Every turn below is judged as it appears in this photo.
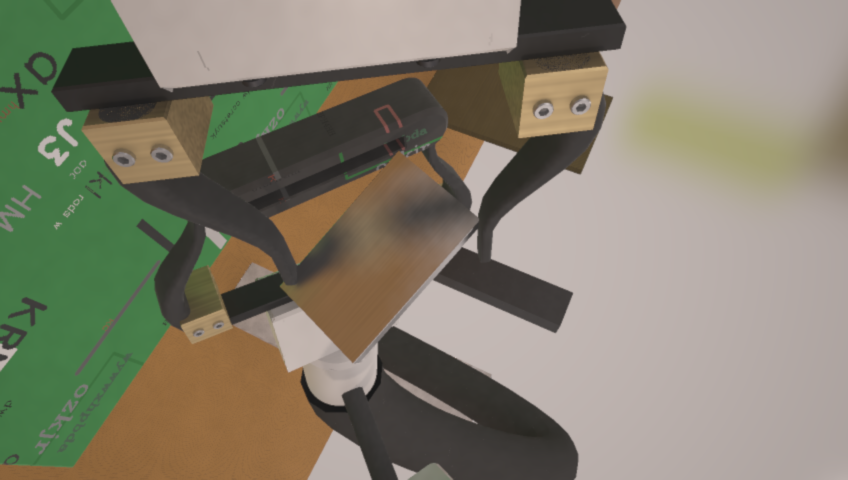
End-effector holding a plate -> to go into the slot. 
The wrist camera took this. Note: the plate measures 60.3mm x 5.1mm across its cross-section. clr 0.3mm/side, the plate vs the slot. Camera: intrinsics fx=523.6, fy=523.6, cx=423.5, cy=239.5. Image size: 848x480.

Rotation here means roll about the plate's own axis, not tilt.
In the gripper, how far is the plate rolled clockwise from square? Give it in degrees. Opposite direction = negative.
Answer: -17.0

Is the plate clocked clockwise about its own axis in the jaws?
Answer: no
